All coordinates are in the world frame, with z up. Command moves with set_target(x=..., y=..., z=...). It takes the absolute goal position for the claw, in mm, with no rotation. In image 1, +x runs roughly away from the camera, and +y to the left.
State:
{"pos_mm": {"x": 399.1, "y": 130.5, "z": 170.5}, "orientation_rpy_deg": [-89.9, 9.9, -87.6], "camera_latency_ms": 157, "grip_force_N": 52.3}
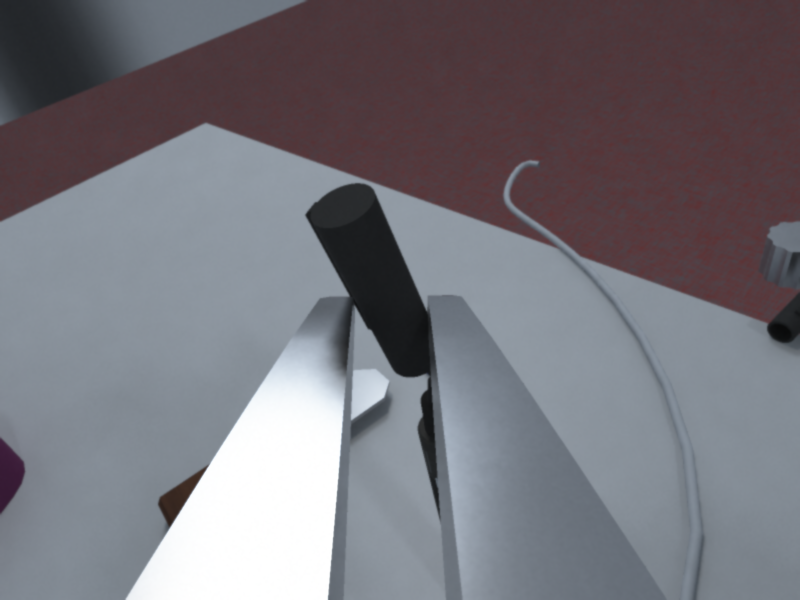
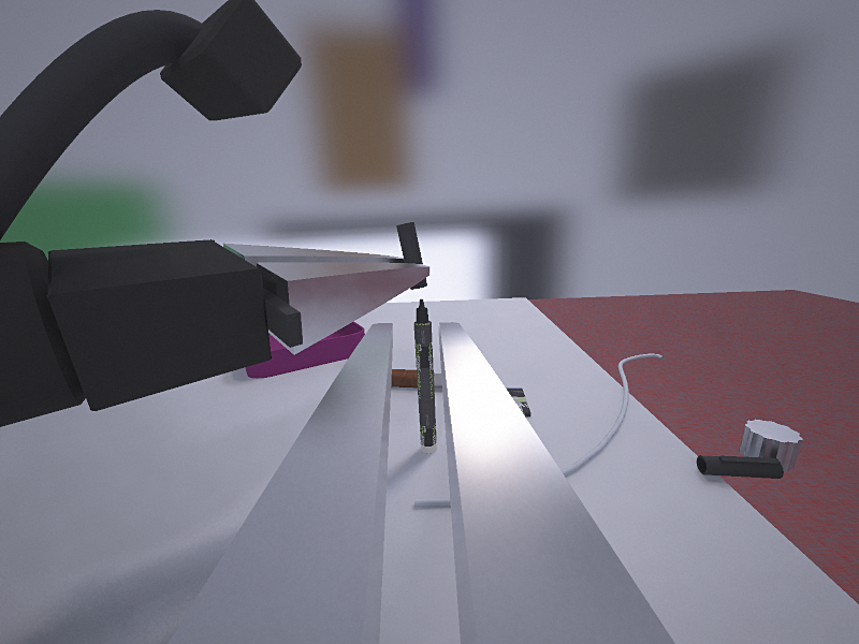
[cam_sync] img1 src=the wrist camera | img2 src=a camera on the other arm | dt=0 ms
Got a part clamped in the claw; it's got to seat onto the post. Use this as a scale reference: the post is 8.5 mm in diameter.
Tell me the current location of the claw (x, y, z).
{"x": 399.1, "y": 130.5, "z": 170.5}
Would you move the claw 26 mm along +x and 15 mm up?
set_target(x=425.1, y=130.5, z=185.5)
